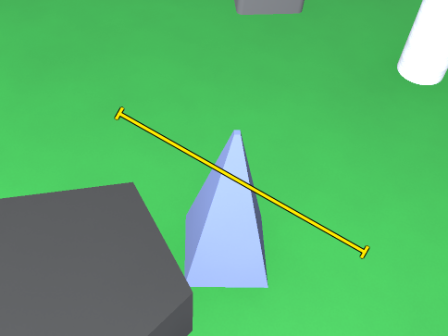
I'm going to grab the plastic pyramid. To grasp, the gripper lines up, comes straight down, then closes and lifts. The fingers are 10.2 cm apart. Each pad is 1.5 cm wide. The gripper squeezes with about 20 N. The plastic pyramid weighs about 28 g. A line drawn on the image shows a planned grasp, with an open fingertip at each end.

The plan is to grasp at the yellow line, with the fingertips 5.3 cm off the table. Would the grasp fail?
No
